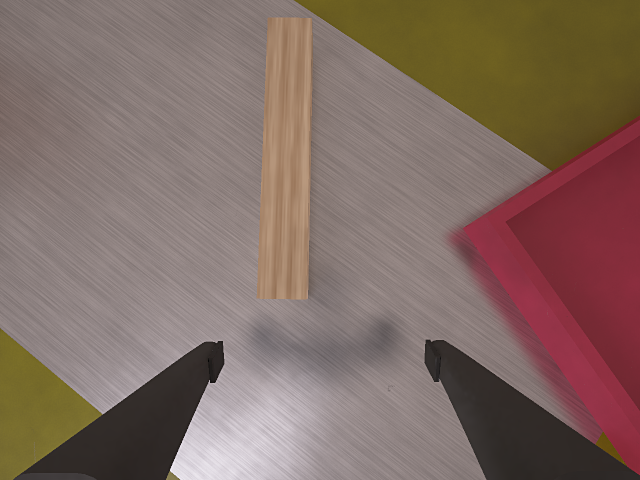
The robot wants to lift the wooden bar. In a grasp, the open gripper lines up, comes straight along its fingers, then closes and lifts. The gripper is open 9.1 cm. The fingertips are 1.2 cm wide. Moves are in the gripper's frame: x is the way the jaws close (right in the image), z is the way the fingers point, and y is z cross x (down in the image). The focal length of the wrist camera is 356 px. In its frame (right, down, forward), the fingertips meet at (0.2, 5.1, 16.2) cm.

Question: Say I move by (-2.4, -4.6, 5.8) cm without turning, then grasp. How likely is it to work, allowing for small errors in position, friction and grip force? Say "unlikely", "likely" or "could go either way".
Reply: could go either way

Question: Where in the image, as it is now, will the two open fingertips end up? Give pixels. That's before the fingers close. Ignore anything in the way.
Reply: (204, 229) and (359, 228)

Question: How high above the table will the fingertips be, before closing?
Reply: 2.4 cm

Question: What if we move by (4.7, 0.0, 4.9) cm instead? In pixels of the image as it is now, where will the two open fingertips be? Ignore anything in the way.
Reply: (325, 308) and (480, 307)

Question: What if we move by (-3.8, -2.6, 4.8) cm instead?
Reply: (177, 267) and (336, 265)

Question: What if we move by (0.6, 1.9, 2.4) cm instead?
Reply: (250, 360) and (422, 359)

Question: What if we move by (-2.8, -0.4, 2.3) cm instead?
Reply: (180, 321) and (357, 320)

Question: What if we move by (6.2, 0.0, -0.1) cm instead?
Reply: (360, 352) and (563, 351)

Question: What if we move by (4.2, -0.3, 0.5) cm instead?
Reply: (317, 340) and (512, 339)
